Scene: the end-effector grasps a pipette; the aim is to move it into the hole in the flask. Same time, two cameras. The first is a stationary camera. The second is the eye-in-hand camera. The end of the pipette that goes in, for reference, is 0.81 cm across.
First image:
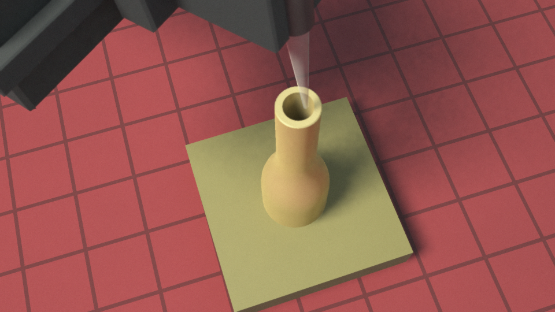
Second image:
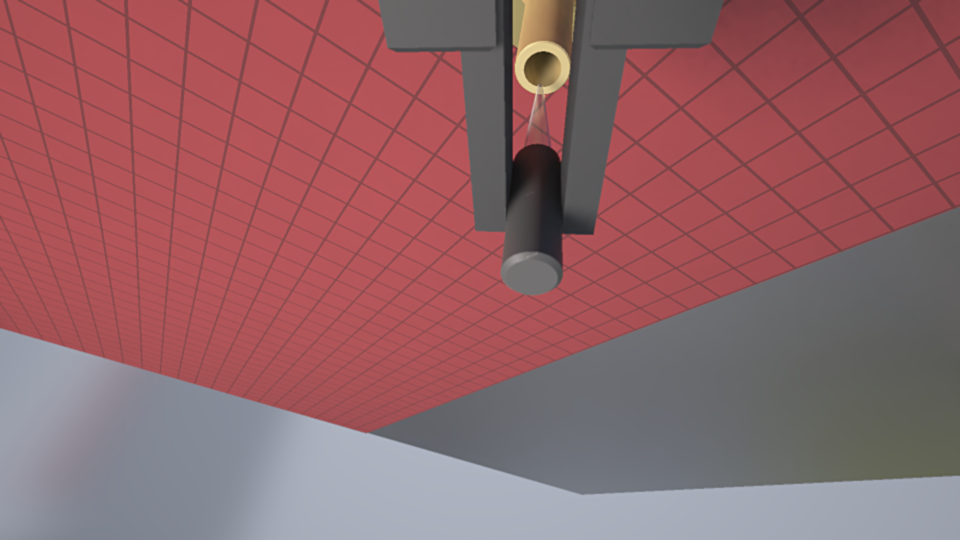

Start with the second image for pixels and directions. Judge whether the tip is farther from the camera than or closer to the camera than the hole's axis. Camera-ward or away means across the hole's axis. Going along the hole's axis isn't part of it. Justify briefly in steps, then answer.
The second image: tip at (540, 86), hole at (542, 69)
The first image: tip at (305, 106), hole at (298, 106)
Let g be the gap along the axis, d the offset away from the second image's camera, and s the offset to the right in the second image
s ≈ -0.1 mm
In the second image it looks 4.7 mm out along the axis: 0.5 g + 0.86 d = 4.7
In the first image it looks 0.0 mm out along the axis: 0.47 g - 0.51 d + 0.72 s = 0.0
Solving: g = 3.7 mm, d = 3.3 mm
Final answer: farther
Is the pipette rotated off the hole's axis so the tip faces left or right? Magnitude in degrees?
2° left
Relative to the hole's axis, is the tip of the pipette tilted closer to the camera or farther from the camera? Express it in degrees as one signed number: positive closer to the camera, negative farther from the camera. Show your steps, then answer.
If it were straight, the pipette would be seen about 32° from end-on
It's seen about 23° from end-on
Its tail end leans 32 - 23 = 9° closer to the camera, so its tip points farther from the camera
Final answer: -9
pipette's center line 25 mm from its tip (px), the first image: (300, 62)
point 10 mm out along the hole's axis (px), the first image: (298, 92)
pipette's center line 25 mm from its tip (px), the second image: (538, 126)
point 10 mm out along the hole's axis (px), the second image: (540, 88)
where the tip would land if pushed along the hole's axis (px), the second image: (541, 79)
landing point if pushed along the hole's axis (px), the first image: (305, 111)
